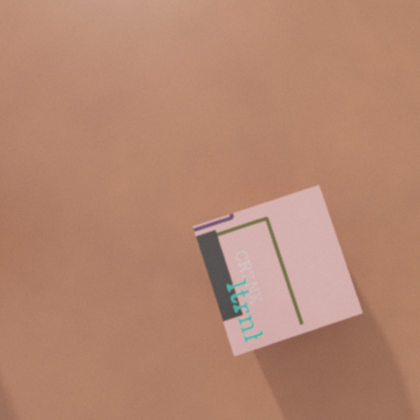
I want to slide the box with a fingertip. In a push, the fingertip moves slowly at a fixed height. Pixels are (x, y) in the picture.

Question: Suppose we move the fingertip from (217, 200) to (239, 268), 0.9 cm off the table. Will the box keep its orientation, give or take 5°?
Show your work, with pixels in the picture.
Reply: In the picture, it goes mostly down.
The center of mass is at (281, 273).
The push's line passes left of the center of mass.
Pushing down, left of the center of mass, turns it counterclockwise.
Answer: No.
